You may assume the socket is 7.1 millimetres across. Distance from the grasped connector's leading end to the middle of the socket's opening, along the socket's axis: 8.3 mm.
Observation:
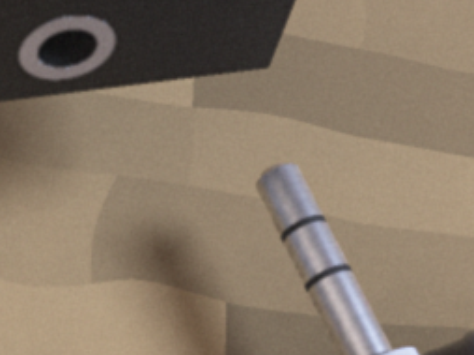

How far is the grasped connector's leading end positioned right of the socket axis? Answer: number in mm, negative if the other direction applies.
+19.7
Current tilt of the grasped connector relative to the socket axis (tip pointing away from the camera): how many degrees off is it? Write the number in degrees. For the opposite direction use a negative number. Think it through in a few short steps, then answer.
Tip at [274, 171]
20 mm back along its center line: [338, 300]
If it were straight, that would be at [320, 304]
The difference has a component of 2.6 px farther from the camera
At about 2.67 px/mm, that's 2.6 / 2.67 = 1.0 mm
Its tail end leans asin(1.0 / 20) = 3° that way, so its tip points closer to the camera
So: -3
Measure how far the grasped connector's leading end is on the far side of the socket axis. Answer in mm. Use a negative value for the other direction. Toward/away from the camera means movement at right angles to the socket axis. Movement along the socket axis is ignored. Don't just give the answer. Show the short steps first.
Tip at [274, 171], socket at [67, 48]
Gap along the axis ≈ 8.3 mm
Pushed straight in, it lands at [256, 120]
Its miss has a component of 126.4 px farther from the camera
Scale that way ≈ 4.35 px/mm
Offset = 126.4 / 4.35 = 29.1 mm
So: +29.1
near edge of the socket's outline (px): [59, 31]
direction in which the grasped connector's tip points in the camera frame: [-0.37, -0.86, 0.35]
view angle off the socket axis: 54 degrees
